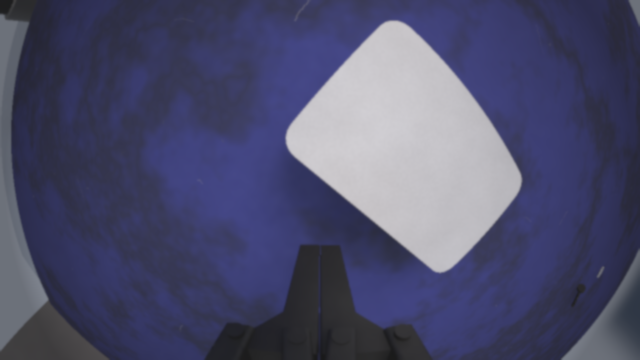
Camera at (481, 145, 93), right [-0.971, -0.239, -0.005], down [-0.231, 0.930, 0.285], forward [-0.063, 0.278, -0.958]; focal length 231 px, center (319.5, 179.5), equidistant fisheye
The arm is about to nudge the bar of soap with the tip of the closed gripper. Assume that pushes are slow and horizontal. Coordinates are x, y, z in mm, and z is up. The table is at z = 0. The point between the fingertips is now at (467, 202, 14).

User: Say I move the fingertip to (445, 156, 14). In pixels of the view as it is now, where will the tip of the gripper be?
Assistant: (408, 169)

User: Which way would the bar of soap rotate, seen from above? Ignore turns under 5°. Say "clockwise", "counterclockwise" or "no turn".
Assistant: no turn

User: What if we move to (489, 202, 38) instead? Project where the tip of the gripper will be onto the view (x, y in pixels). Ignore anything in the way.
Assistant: (256, 289)

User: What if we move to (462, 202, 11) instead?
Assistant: (332, 258)

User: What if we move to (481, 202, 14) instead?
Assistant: (288, 254)

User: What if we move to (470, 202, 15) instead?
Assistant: (314, 262)

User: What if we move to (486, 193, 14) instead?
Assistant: (280, 233)

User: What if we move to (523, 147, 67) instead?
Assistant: (83, 91)
